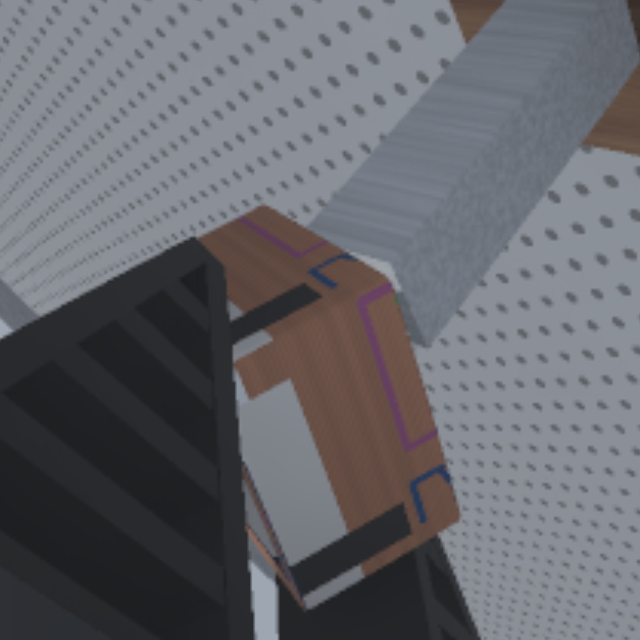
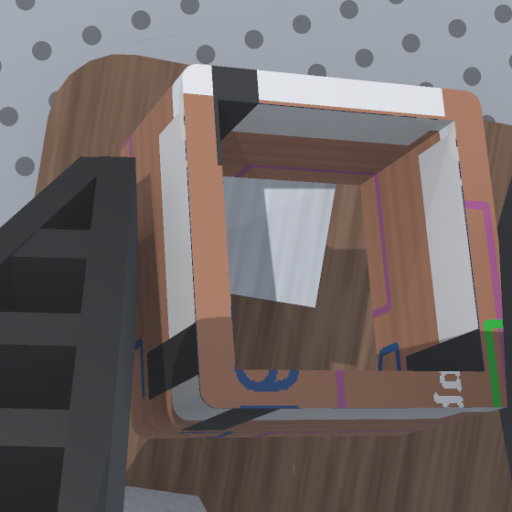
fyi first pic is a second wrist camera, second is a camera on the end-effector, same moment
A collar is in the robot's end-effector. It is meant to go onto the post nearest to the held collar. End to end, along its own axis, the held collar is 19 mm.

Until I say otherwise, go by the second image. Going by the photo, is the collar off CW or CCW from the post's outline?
It's off 9° CCW.

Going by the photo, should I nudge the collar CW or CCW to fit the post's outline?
Nudge it 9° CW.

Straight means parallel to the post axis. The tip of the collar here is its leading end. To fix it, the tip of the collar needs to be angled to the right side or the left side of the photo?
It needs to be angled to the right side.

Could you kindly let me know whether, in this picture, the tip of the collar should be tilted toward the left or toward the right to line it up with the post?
The tip should be tilted toward the right.

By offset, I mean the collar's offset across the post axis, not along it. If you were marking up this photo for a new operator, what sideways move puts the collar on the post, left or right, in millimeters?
Right, 1.1 mm

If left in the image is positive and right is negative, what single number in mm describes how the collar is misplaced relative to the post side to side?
+1.1 mm

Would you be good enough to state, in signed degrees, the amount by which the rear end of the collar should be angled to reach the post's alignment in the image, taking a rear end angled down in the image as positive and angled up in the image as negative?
+17°

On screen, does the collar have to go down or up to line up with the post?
Up

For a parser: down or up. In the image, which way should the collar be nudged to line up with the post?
up
